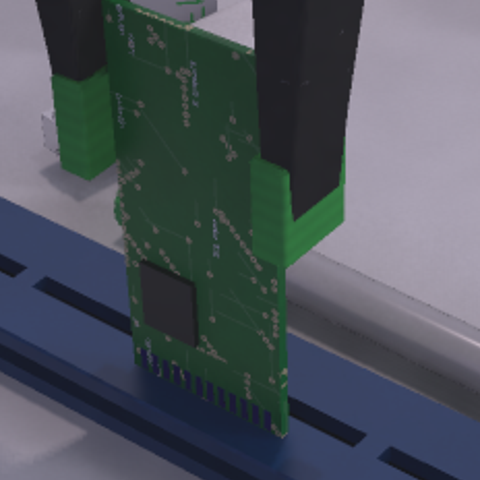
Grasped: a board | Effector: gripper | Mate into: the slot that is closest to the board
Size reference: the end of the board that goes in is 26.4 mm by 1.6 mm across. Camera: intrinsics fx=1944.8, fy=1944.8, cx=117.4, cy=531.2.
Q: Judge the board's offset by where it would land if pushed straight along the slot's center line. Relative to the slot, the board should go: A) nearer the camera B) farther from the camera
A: A
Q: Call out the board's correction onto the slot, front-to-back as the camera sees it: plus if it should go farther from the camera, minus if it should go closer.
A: -0.9 mm
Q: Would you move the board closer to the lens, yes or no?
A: Yes
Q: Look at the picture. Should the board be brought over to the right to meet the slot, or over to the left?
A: right
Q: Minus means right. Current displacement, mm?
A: 9.5 mm
